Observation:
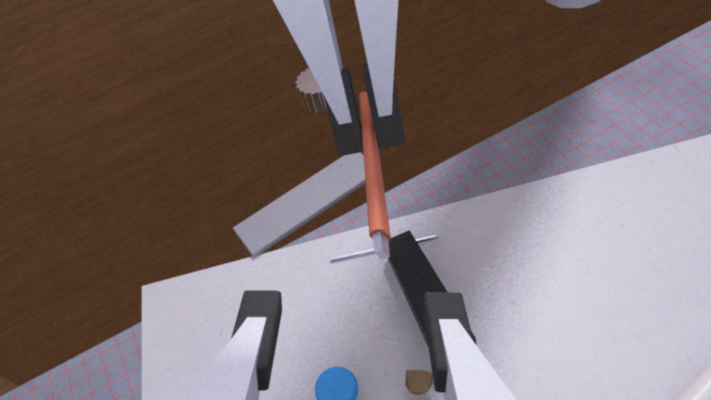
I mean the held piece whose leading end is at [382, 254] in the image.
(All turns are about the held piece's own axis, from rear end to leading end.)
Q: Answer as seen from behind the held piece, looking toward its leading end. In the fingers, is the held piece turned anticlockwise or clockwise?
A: Clockwise
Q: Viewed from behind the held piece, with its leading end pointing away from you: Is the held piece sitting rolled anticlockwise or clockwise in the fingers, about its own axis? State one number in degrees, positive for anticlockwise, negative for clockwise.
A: -20
